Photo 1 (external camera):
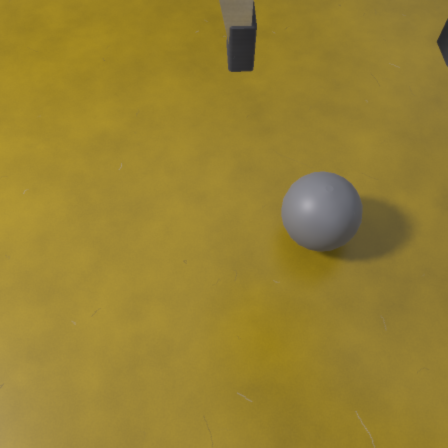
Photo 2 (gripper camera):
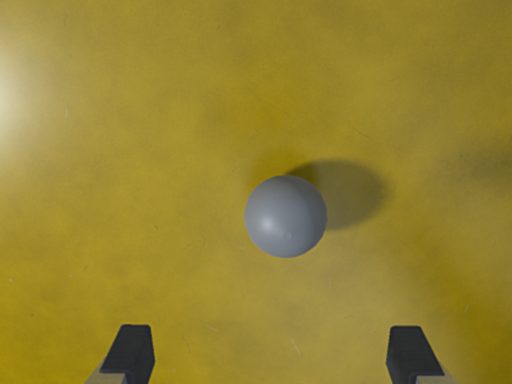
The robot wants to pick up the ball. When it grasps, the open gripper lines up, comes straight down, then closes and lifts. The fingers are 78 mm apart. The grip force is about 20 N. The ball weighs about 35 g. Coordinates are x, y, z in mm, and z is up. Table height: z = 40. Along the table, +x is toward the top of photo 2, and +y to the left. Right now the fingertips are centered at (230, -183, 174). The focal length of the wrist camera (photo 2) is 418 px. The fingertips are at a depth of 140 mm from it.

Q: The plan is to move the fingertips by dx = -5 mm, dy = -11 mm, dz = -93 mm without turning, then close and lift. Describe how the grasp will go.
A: It slips out of the fingers as they lift.

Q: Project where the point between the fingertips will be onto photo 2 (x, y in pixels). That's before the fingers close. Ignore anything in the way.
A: (289, 230)

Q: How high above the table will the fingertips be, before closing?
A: 41 mm
